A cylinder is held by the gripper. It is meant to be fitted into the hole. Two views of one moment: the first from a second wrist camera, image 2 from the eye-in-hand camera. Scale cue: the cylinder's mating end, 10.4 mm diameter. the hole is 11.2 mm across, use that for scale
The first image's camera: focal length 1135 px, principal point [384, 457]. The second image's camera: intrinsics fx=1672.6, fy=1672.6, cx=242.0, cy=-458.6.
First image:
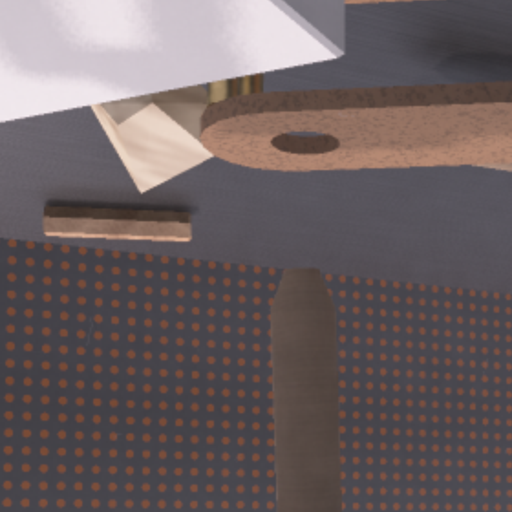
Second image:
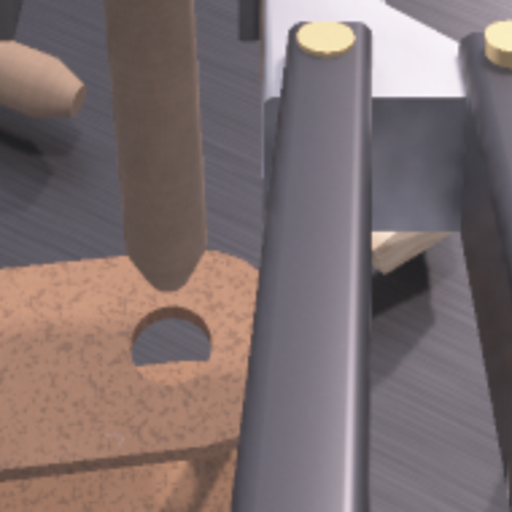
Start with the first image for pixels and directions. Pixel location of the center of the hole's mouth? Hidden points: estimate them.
[305, 143]
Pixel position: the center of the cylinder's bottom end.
[301, 269]
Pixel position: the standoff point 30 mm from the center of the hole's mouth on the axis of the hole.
[304, 327]
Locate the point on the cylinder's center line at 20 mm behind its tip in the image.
[305, 396]
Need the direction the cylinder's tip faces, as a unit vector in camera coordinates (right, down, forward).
[-0.03, -1.00, -0.05]
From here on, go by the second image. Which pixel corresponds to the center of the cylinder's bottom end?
[168, 273]
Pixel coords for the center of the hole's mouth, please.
[171, 344]
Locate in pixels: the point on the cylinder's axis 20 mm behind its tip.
[160, 163]
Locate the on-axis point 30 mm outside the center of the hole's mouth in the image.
[165, 214]
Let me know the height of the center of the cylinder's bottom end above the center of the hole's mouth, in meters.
0.0213
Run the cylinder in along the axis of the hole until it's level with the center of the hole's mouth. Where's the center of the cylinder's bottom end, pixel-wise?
[172, 364]
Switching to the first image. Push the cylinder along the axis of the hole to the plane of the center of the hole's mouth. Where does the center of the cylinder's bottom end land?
[302, 137]
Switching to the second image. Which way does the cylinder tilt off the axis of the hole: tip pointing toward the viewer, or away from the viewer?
toward
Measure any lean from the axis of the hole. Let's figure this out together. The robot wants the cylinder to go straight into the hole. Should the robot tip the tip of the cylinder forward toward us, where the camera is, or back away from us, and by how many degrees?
Back away from us, 7 degrees.
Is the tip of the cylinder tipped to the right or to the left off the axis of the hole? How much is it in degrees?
1° right
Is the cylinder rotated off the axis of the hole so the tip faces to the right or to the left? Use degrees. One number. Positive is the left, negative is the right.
-1
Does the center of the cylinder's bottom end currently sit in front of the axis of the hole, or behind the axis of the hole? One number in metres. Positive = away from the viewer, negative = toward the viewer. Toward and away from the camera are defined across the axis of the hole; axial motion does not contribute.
-0.0027
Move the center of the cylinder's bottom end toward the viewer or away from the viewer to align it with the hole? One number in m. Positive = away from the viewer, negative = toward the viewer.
0.0027
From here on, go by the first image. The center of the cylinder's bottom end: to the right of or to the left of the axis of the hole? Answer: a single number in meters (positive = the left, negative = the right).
0.0005
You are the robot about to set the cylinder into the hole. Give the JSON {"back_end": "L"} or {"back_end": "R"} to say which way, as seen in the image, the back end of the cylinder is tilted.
{"back_end": "R"}
